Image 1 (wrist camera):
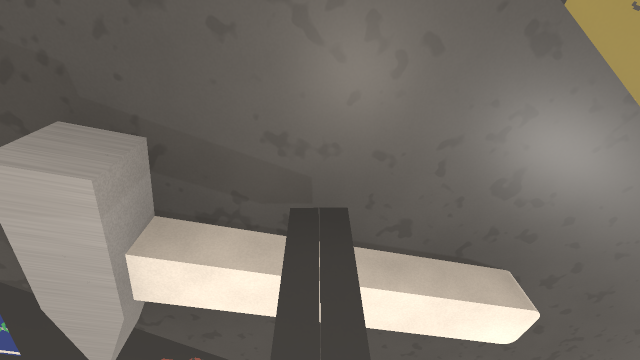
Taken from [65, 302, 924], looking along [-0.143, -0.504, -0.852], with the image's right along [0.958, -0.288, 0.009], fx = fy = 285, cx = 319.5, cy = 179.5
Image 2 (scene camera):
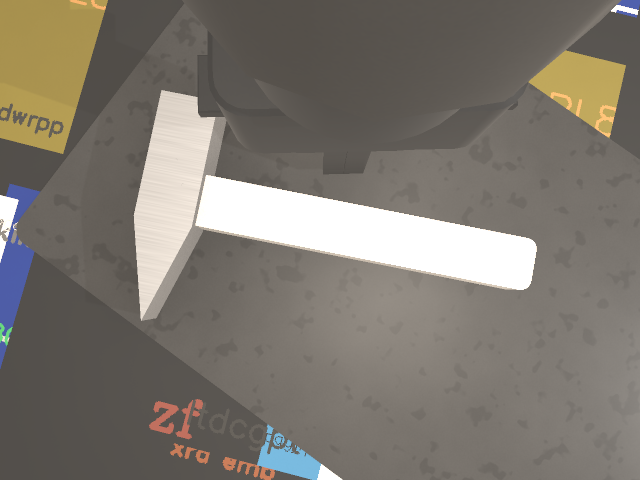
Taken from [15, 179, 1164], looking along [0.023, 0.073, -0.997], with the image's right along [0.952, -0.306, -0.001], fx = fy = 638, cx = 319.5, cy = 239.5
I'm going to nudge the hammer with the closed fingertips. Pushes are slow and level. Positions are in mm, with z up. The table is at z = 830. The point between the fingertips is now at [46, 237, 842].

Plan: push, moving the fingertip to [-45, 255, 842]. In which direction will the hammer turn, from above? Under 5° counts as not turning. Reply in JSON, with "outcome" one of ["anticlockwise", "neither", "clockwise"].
{"outcome": "anticlockwise"}
